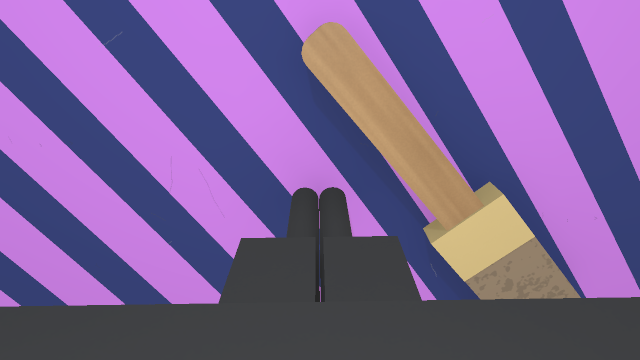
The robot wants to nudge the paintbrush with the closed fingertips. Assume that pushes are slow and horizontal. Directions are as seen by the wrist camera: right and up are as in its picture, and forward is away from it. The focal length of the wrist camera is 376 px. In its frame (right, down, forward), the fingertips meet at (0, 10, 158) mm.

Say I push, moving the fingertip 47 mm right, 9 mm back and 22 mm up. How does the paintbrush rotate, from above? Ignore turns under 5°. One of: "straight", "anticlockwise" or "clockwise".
clockwise

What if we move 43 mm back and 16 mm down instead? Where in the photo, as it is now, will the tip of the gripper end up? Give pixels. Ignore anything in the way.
(318, 264)

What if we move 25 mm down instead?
(318, 263)
